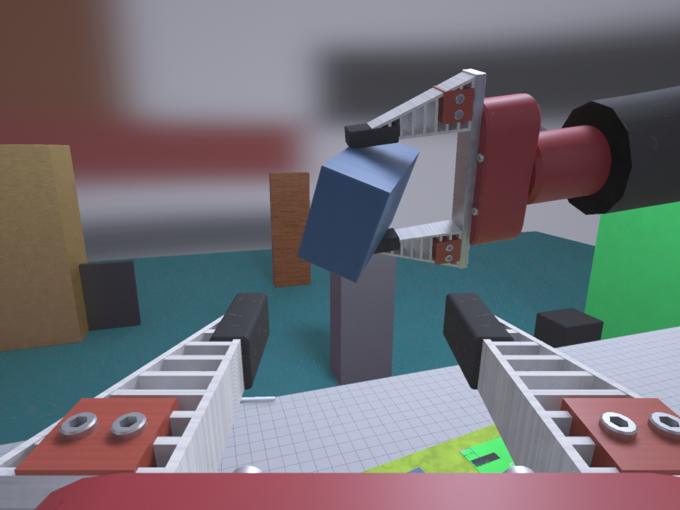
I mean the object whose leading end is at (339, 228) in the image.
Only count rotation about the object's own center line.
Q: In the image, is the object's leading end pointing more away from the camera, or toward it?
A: Toward

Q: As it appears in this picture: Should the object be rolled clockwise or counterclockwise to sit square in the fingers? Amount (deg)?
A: Counterclockwise, 19 degrees

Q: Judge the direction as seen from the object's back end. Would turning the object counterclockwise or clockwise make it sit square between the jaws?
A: Clockwise

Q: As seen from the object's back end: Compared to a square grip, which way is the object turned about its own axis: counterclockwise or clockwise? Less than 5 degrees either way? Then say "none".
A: Counterclockwise

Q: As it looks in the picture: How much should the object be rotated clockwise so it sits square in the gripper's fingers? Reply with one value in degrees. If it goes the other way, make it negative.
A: -19
